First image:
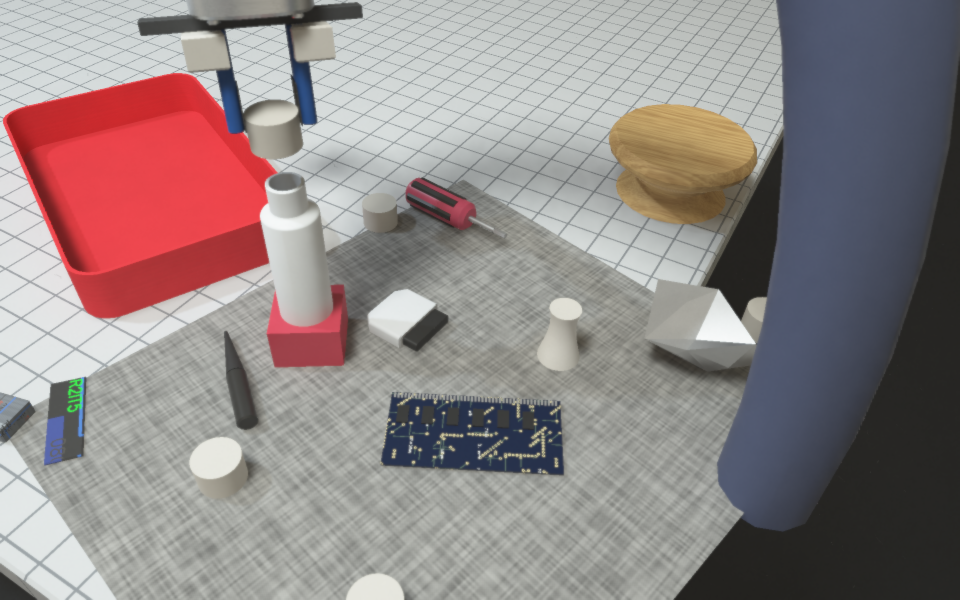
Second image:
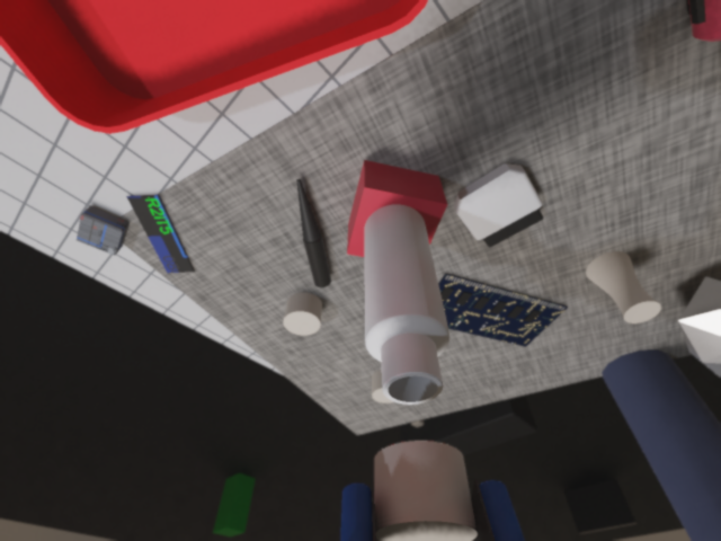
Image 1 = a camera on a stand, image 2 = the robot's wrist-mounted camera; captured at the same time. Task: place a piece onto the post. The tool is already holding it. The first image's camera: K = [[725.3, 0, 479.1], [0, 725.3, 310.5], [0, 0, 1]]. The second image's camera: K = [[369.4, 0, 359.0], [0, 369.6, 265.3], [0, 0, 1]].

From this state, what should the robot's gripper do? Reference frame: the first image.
It's lined up and straight, so slide it straight on.
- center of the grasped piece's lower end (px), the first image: (277, 145)
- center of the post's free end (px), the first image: (284, 182)
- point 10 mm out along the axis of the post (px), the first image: (281, 165)
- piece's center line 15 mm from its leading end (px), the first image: (271, 117)
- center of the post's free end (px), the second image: (412, 389)
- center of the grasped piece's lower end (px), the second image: (418, 459)
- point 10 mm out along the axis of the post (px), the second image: (416, 419)
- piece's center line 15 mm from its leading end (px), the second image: (424, 522)
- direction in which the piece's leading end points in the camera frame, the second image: [0.02, -0.66, 0.75]
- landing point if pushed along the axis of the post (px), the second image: (410, 390)
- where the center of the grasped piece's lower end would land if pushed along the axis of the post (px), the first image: (283, 182)
